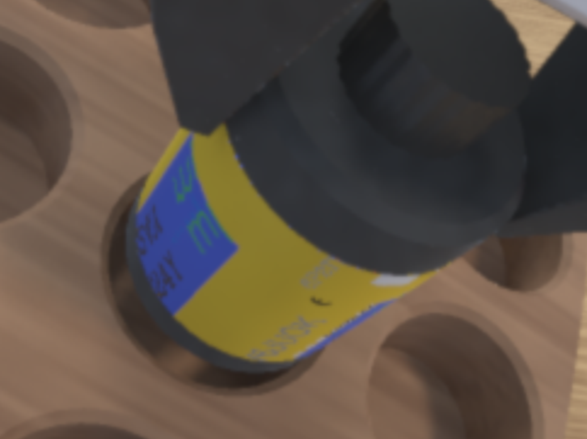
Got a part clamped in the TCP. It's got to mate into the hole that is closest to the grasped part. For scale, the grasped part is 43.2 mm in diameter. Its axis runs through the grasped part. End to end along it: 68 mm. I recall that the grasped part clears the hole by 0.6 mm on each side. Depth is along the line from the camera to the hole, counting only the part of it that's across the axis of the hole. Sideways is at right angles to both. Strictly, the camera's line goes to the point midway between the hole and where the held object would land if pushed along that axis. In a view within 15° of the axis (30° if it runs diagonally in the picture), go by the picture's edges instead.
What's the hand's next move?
It's lined up and straight, so push it straight in.
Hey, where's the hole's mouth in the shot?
(225,271)
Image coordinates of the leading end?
(236,261)
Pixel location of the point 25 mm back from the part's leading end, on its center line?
(299,198)
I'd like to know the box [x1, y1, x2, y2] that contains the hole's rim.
[111, 169, 328, 385]
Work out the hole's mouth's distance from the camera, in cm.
14.9 cm
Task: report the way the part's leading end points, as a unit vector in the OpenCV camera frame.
[-0.38, 0.42, 0.83]
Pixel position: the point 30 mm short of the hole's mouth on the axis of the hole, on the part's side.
(298,197)
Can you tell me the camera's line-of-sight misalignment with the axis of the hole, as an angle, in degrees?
33.2
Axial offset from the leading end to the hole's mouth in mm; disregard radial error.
5 mm
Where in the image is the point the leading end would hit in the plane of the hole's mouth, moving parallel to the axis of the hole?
(225,272)
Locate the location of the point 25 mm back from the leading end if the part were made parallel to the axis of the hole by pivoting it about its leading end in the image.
(299,198)
